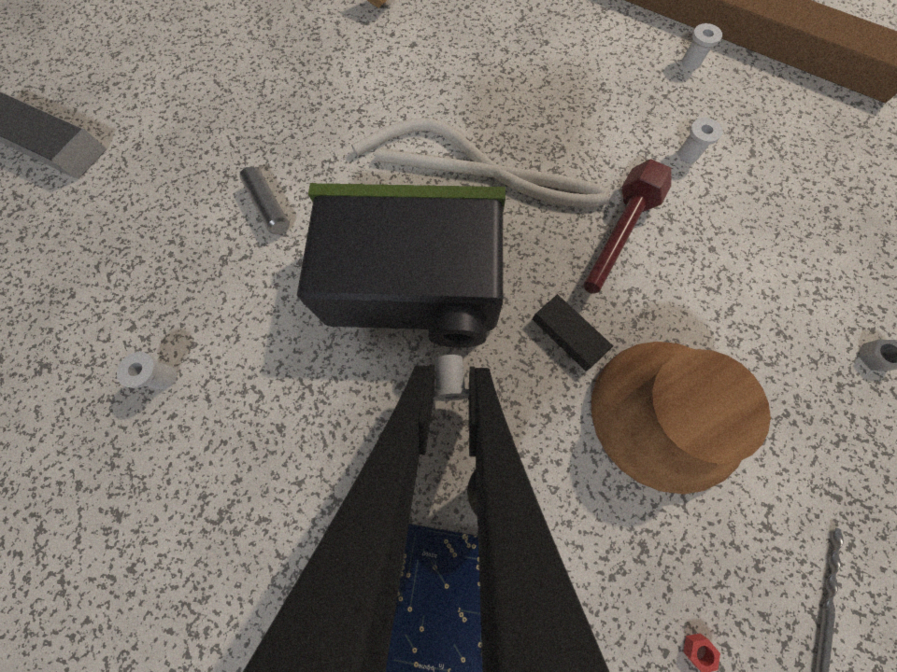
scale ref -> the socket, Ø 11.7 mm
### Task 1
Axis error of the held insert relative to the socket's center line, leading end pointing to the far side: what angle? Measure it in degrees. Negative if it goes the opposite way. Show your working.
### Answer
If it were straight, the held insert would be seen about 75° from end-on
It's seen about 73° from end-on
Its rear end leans 75 - 73 = 2° to the near side, so its leading end points to the far side
Final answer: 2
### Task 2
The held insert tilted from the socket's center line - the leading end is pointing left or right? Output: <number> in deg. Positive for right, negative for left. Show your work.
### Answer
Leading end at (448, 358)
10 mm back along its center line: (450, 382)
If it were straight, that would be at (447, 382)
The difference has a component of 2.8 px right
At about 2.45 px/mm, that's 2.8 / 2.45 = 1.1 mm
Its rear end leans asin(1.1 / 10) = 6° that way, so its leading end points left
Final answer: -6
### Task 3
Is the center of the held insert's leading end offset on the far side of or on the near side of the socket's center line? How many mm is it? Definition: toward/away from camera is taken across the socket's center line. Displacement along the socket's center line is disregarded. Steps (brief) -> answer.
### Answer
Leading end at (448, 358), socket at (457, 339)
Gap along the axis ≈ 8.6 mm
Pushed straight in, it lands at (449, 339)
Its miss has a component of 0.4 px to the far side
Scale that way ≈ 0.73 px/mm
Offset = 0.4 / 0.73 = 0.5 mm
Final answer: far side, 0.5 mm
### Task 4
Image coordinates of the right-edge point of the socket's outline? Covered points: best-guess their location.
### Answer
(471, 339)
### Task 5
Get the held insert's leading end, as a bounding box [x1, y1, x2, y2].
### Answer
[435, 354, 462, 362]
